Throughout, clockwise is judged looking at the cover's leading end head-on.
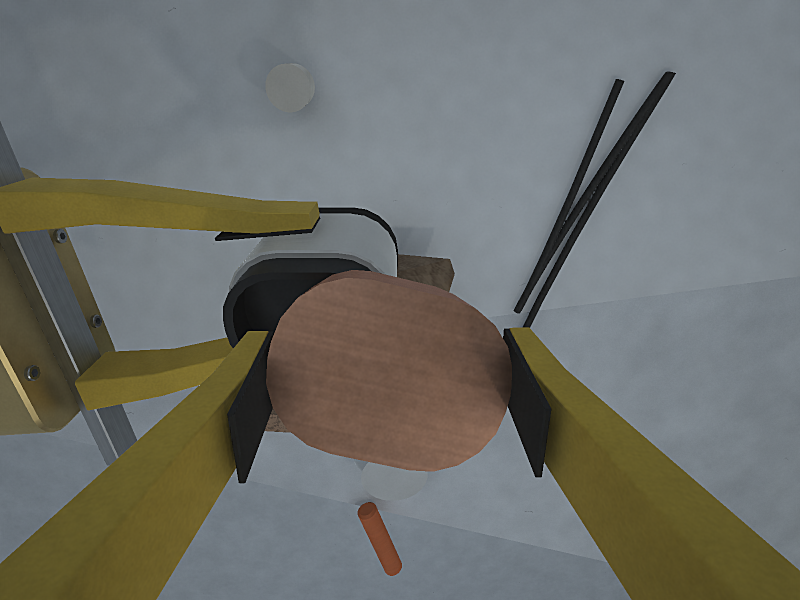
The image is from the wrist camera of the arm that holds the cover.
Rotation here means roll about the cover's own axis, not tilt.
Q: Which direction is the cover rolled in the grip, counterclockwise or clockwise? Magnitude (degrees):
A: 14° counterclockwise
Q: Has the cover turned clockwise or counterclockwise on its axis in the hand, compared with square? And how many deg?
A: 14° counterclockwise
